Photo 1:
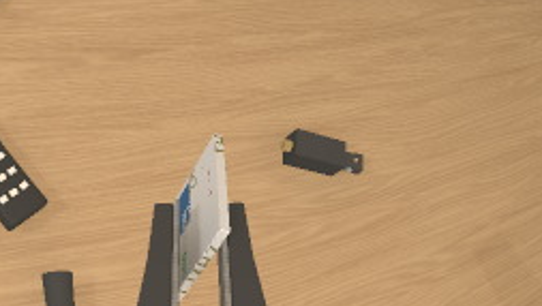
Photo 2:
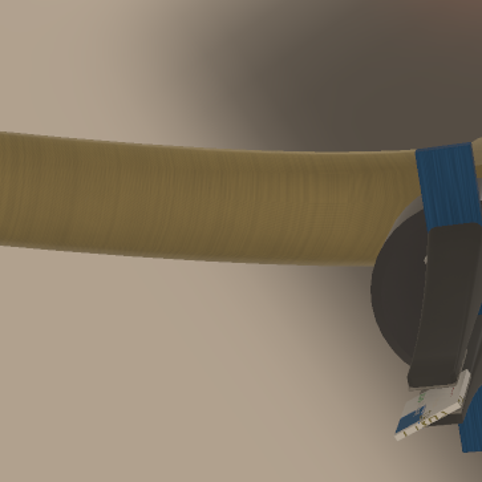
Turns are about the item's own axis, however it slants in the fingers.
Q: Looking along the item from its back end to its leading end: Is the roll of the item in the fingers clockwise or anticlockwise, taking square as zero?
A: clockwise
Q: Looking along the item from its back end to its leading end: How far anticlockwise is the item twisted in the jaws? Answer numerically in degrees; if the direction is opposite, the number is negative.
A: -23.8
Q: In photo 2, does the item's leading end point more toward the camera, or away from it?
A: toward
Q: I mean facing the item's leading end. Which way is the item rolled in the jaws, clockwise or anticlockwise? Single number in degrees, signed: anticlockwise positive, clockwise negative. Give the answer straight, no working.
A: 23.8
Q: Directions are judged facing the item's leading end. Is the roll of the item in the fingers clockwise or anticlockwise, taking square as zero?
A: anticlockwise
